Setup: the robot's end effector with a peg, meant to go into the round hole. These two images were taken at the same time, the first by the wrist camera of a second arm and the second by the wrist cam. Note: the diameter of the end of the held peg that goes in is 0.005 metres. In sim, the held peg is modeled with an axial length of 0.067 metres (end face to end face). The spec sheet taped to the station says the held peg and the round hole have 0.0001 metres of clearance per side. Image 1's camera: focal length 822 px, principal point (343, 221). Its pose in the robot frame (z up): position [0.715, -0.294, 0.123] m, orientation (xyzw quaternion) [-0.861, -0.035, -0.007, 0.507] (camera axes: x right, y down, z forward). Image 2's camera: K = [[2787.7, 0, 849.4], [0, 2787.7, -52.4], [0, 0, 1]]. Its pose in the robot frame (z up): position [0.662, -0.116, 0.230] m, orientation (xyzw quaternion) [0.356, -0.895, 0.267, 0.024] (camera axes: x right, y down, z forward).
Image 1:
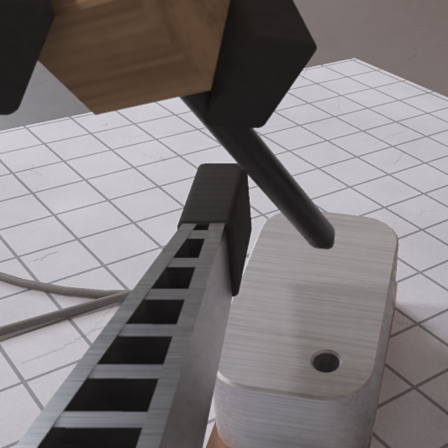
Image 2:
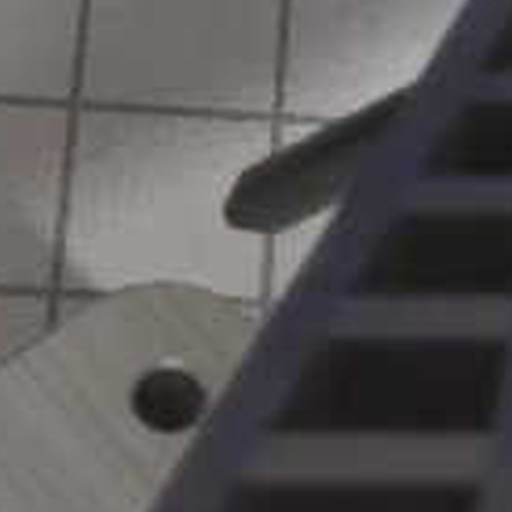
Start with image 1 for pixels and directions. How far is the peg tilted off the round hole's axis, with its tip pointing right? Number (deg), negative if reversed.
24

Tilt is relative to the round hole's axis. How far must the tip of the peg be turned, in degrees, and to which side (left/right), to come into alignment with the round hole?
24 degrees, left

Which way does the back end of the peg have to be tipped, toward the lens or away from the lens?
Away from the lens

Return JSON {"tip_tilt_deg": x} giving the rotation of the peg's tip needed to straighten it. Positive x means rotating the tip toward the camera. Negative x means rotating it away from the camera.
{"tip_tilt_deg": 21}

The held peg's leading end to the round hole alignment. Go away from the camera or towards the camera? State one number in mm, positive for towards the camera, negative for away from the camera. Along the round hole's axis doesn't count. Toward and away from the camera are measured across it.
-0.6
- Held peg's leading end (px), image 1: (328, 243)
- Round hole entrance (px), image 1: (326, 360)
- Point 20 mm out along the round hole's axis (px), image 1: (327, 283)
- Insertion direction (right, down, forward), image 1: [-0.03, 0.80, 0.60]
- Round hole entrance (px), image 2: (170, 396)
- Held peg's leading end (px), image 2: (235, 214)
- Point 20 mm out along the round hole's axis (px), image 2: (209, 281)
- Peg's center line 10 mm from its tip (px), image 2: (335, 163)
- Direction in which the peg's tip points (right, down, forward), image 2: [-0.77, 0.38, 0.51]
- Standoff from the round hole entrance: 29.5 mm
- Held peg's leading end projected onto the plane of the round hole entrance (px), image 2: (175, 391)
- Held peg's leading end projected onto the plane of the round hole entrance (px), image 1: (326, 362)

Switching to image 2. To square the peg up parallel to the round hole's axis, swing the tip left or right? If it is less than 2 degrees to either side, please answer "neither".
Right

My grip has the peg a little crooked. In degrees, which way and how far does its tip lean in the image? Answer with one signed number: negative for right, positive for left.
31°
